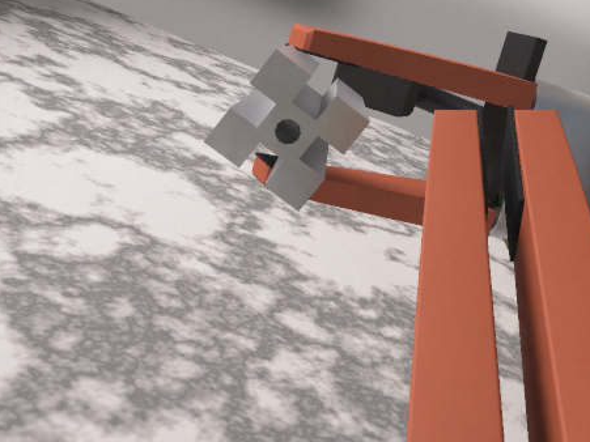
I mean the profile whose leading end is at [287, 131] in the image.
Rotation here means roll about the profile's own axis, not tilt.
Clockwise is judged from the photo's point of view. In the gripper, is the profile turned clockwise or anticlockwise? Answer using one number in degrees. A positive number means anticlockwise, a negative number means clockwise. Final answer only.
-22
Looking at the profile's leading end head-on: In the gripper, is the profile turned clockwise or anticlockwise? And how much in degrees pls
22° clockwise
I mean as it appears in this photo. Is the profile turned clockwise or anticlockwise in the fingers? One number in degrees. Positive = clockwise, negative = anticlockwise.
+22
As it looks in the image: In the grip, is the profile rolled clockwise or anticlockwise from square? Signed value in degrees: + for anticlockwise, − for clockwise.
-22
